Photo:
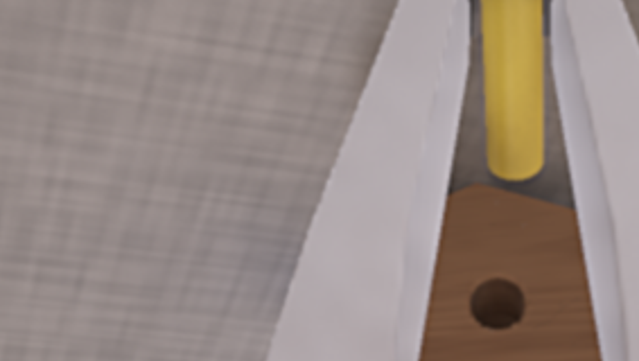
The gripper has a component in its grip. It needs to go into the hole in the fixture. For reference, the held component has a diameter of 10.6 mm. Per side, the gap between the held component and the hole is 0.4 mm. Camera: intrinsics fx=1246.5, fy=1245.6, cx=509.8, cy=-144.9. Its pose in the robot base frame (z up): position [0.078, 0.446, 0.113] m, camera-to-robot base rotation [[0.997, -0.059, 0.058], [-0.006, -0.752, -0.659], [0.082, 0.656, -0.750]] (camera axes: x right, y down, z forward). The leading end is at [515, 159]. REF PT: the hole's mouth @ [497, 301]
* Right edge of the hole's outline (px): [525, 300]
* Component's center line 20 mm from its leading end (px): [513, 77]
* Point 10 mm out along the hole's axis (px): [496, 275]
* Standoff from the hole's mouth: 39.0 mm
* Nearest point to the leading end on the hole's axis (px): [494, 192]
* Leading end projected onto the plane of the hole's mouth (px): [515, 269]
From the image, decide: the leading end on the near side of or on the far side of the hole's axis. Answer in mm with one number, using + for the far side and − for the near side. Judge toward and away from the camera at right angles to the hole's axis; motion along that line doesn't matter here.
+7.1
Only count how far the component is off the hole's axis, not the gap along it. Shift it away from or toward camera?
Toward
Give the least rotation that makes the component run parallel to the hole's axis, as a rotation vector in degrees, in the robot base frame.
[11, 0, 0]
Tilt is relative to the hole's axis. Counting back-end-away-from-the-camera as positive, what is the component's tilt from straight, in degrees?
11 degrees
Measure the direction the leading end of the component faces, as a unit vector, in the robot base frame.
[0.00, -0.98, 0.20]
